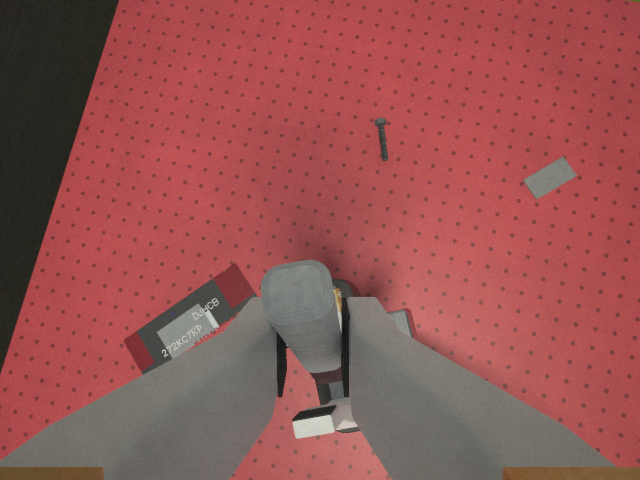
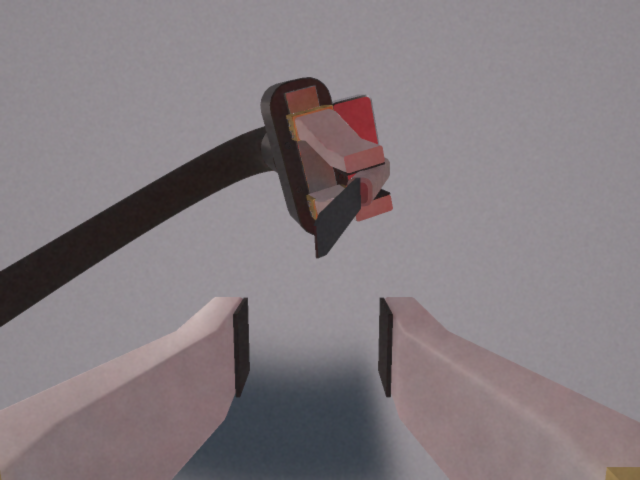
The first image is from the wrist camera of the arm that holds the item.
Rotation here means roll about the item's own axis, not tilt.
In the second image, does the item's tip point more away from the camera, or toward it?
Toward
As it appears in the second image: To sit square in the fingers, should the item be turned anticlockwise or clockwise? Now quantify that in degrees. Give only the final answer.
8° anticlockwise
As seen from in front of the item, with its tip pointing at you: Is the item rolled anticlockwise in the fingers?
No
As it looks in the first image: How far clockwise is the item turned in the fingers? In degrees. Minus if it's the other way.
-8
